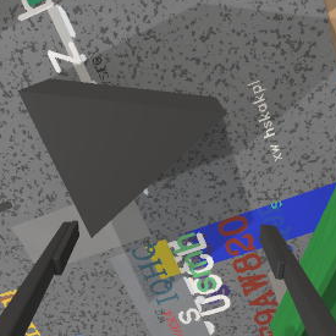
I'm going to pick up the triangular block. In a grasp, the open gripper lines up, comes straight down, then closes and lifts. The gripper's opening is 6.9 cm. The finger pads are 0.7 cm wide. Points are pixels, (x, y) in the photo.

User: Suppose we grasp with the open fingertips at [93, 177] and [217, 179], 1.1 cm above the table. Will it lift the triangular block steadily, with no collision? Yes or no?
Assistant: No
